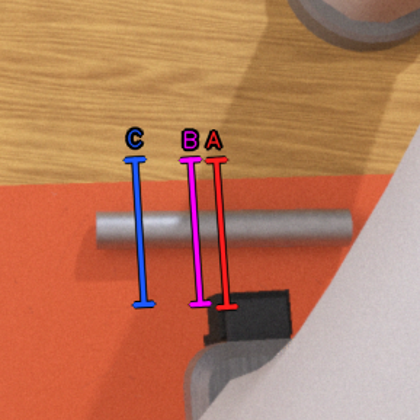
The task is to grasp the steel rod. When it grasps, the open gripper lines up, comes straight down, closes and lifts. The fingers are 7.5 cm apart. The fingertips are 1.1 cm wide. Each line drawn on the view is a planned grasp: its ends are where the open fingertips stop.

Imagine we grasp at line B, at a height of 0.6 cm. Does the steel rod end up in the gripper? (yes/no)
yes
